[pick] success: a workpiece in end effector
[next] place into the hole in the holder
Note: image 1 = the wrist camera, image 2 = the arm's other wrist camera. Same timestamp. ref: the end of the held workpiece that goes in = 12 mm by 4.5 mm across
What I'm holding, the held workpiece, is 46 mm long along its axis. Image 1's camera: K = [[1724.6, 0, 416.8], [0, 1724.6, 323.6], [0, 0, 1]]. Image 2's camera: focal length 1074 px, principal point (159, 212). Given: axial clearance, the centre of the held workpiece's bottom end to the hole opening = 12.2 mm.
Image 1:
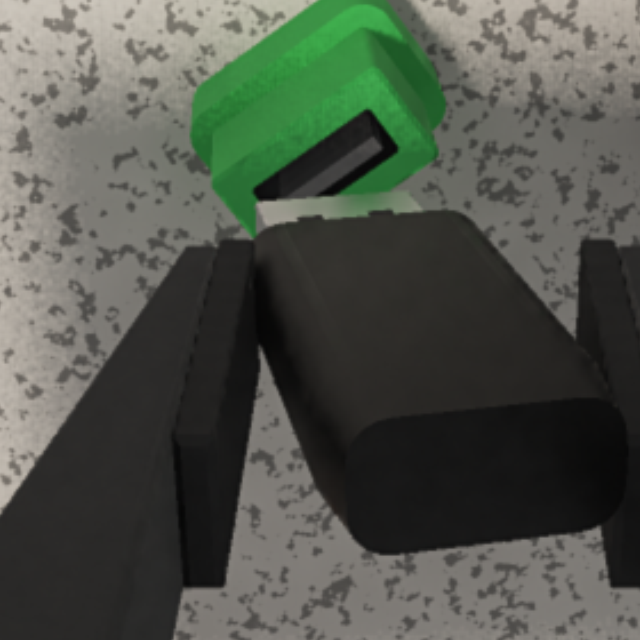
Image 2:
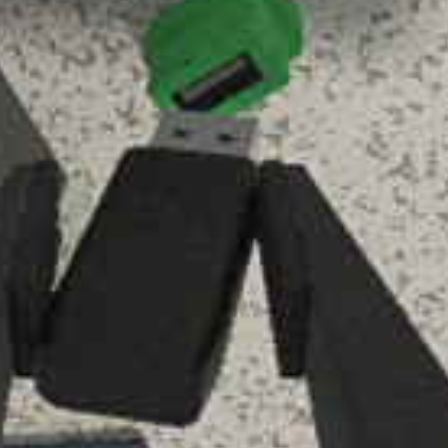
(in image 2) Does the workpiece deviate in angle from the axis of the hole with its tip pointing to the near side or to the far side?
near side
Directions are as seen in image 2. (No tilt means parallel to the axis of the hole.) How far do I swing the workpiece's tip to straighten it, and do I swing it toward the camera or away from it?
5°, away from the camera
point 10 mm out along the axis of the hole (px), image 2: (212, 120)
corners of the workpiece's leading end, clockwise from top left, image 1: (254, 201), (408, 189), (409, 244), (257, 257)
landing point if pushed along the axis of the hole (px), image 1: (325, 169)
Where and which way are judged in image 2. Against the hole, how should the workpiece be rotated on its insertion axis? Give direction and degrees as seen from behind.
Anticlockwise 35°
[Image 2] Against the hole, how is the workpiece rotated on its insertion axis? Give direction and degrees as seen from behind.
Clockwise 35°
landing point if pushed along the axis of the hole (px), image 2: (216, 87)
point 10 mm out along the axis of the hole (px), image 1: (331, 213)
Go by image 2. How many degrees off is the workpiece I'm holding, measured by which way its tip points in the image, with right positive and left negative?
7°
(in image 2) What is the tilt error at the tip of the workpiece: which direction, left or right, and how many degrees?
Right, 7°
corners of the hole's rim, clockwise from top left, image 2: (169, 96), (246, 49), (265, 78), (188, 123)
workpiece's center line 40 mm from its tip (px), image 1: (461, 432)
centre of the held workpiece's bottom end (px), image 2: (211, 128)
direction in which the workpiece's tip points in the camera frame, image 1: [-0.22, -0.35, 0.91]
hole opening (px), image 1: (325, 170)
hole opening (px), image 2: (216, 87)
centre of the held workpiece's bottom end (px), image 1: (333, 223)
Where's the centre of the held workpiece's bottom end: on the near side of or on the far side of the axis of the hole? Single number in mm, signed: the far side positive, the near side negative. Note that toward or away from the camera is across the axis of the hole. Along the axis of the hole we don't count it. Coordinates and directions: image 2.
0
